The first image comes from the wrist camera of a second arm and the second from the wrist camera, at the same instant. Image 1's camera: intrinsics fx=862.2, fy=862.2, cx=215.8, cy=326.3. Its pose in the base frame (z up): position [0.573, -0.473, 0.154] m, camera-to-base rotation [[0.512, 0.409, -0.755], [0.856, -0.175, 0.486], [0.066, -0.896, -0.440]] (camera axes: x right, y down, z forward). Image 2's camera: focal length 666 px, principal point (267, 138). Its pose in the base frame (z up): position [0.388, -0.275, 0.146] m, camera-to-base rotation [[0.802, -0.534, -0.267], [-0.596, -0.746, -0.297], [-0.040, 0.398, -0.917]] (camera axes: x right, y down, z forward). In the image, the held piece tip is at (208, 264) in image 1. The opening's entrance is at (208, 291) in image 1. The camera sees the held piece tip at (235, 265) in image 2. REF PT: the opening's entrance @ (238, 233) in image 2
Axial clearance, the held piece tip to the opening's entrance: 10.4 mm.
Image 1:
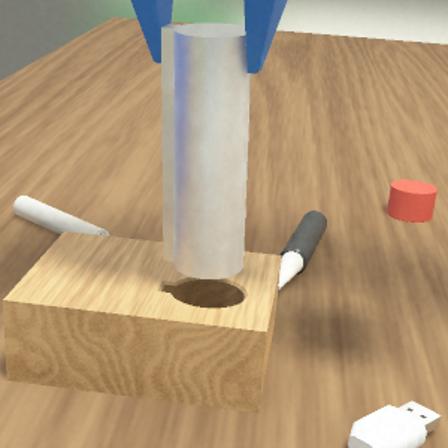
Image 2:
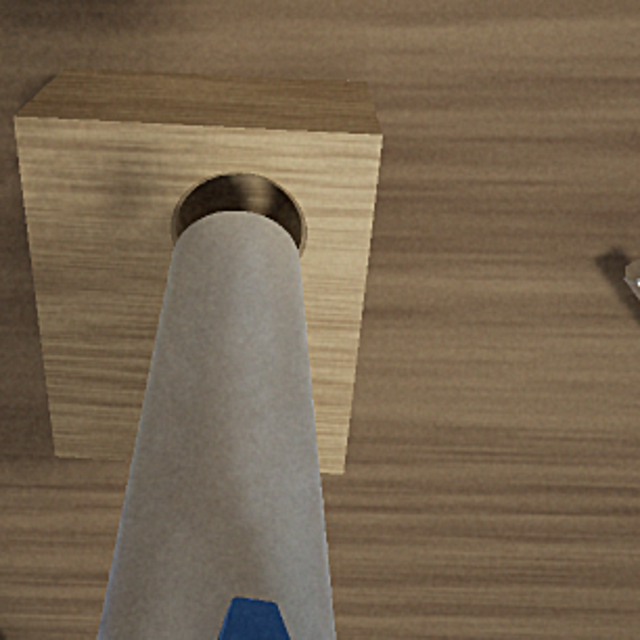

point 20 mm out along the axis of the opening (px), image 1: (212, 238)
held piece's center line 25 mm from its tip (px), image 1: (210, 196)
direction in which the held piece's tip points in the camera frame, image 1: [-0.02, 0.87, 0.48]
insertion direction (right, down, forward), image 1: [-0.07, 0.90, 0.44]
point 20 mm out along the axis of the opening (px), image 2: (229, 294)
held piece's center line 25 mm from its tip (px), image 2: (230, 364)
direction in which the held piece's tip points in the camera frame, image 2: [-0.01, -0.44, 0.90]
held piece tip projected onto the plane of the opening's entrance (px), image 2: (240, 235)
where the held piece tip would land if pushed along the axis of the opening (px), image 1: (206, 291)
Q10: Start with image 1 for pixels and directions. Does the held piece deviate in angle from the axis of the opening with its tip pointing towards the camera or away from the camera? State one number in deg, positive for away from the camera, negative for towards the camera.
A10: 3
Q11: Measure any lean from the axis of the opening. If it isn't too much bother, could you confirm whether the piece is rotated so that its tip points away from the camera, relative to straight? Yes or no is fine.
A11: Yes
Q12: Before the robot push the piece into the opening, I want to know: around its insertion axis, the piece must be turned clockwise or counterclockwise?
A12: Counterclockwise
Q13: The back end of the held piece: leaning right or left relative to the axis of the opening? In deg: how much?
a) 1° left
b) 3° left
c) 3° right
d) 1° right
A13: b
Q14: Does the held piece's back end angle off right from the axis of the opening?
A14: no
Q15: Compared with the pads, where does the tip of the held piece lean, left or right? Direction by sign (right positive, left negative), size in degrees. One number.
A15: 0
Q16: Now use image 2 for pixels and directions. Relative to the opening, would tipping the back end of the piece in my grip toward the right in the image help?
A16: No
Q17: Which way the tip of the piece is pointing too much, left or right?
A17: It points too much to the left.
